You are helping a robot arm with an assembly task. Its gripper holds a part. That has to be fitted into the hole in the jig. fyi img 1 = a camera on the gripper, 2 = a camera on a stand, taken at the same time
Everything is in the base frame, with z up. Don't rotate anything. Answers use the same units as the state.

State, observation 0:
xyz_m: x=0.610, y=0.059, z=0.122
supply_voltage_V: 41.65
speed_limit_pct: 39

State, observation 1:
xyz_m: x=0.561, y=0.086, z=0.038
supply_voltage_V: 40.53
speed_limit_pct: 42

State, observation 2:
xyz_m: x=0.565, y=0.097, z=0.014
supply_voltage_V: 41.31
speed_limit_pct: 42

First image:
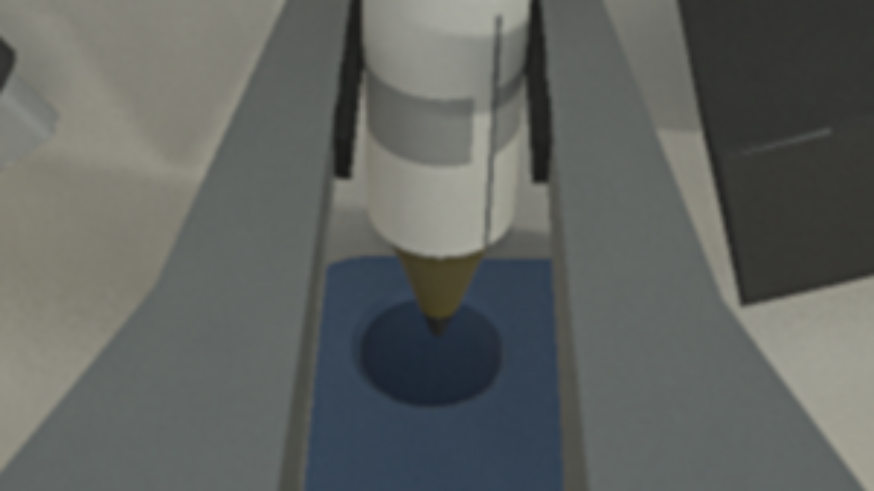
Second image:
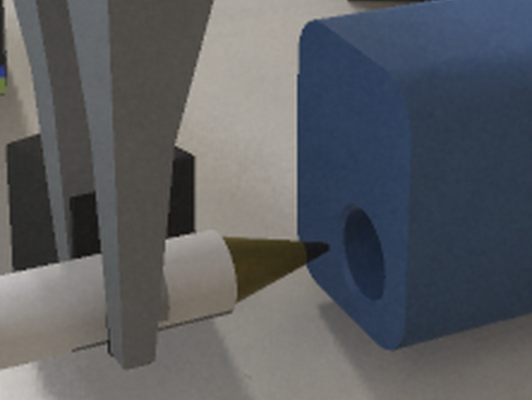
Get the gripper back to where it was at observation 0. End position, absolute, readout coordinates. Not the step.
x=0.610, y=0.059, z=0.122
